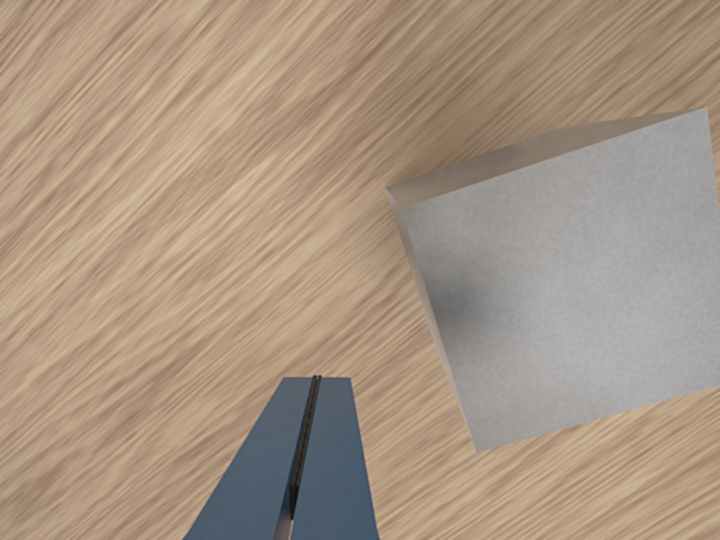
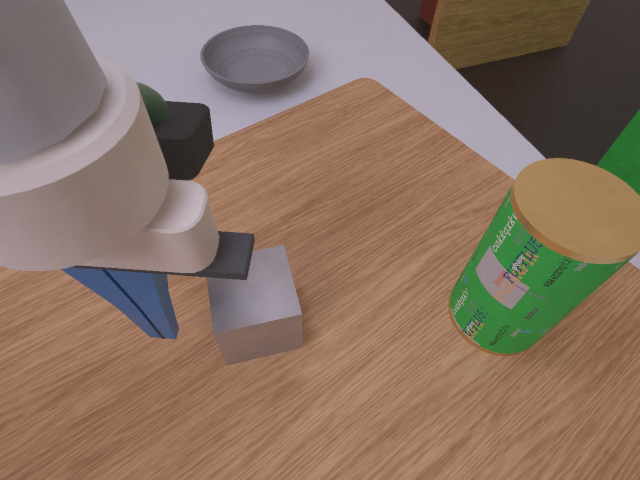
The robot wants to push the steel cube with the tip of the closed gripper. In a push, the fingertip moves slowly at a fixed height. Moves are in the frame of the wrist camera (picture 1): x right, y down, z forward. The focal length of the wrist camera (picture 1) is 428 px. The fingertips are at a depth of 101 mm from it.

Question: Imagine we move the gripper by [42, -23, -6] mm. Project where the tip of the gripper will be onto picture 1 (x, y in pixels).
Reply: [506, 291]

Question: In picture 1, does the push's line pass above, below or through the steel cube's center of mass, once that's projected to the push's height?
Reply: Through it

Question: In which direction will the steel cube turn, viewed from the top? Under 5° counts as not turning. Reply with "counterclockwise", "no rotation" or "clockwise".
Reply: no rotation

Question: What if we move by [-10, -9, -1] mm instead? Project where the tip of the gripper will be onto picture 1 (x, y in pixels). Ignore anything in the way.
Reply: [273, 351]
